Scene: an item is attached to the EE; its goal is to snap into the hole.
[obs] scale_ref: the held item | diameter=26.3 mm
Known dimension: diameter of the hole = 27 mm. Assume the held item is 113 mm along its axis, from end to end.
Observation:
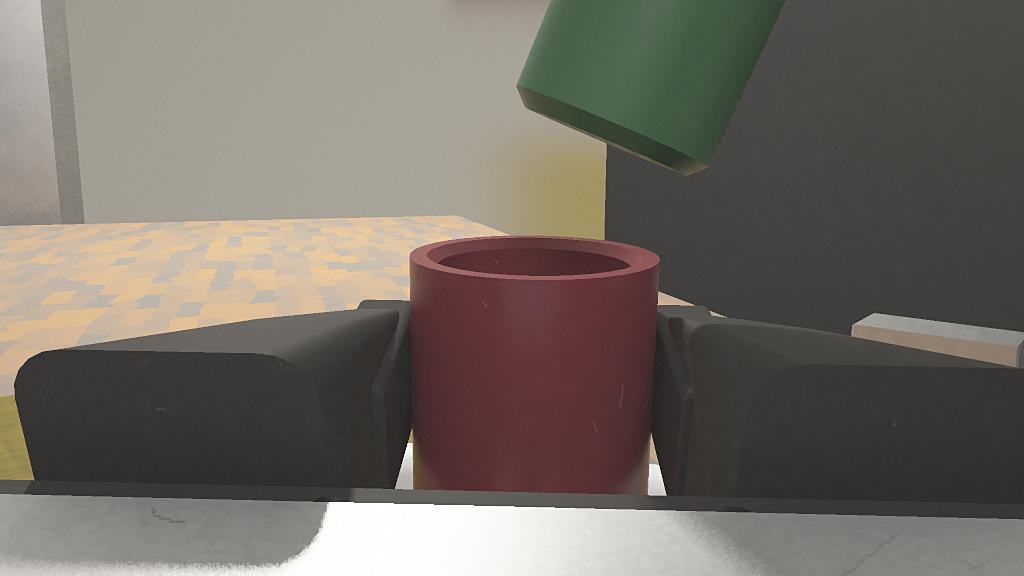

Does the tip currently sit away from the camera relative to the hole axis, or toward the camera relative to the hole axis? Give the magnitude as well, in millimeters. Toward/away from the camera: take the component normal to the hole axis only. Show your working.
Tip at (605, 141), hole at (534, 254)
Gap along the axis ≈ 15.9 mm
Pushed straight in, it lands at (601, 264)
Its miss has a component of 8.4 px toward the camera
Scale that way ≈ 1.33 px/mm
Offset = 8.4 / 1.33 = 6.3 mm
=> Toward, 6.3 mm
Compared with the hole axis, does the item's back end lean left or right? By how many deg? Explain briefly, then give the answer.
Tip at (605, 141)
10 mm back along its center line: (637, 66)
If it were straight, that would be at (608, 59)
The difference has a component of 29.9 px right
At about 8.08 px/mm, that's 29.9 / 8.08 = 3.7 mm
Its back end leans asin(3.7 / 10) = 22° that way, so its tip points left
=> Right, 22 deg
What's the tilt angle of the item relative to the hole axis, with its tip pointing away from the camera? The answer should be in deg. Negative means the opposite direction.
-2
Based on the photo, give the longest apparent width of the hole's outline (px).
194 px
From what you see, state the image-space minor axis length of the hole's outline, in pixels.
34 px
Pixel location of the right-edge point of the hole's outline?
(631, 256)
